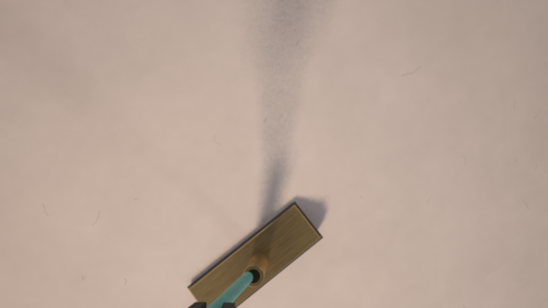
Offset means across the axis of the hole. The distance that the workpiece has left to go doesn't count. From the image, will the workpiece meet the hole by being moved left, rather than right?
No
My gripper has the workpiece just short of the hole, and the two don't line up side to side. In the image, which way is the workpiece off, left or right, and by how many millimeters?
Left, 2.8 mm
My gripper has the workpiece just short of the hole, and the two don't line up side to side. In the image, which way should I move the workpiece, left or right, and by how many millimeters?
Right, 2.8 mm
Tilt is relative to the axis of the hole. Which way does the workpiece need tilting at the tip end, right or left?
Left
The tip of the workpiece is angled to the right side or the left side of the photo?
It is angled to the right side.
